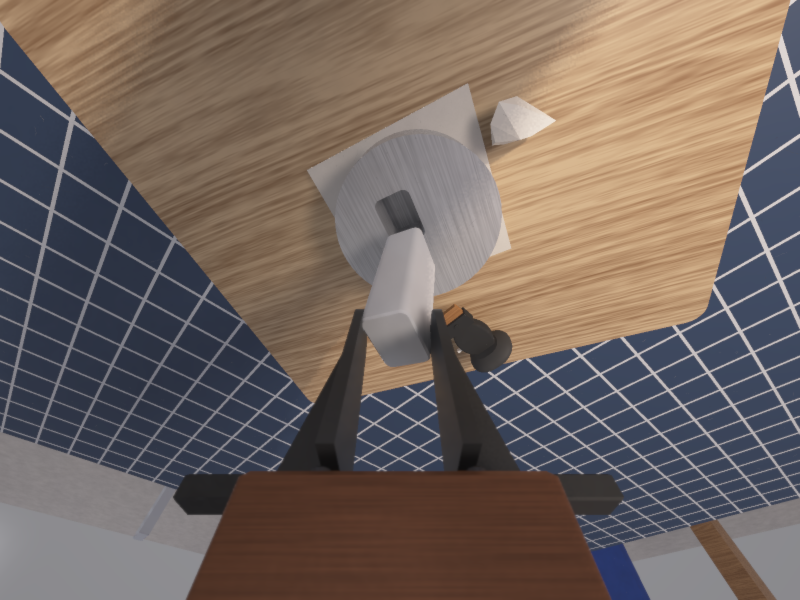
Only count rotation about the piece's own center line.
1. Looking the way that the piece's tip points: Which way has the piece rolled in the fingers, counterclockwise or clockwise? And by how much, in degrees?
Counterclockwise, 22.3 deg
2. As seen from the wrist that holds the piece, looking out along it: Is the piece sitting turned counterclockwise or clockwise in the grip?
Counterclockwise
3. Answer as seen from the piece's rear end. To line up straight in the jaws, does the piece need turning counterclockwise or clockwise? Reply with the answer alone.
Clockwise
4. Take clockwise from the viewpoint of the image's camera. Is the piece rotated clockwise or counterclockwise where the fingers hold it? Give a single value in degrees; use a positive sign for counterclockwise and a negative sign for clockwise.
22.3
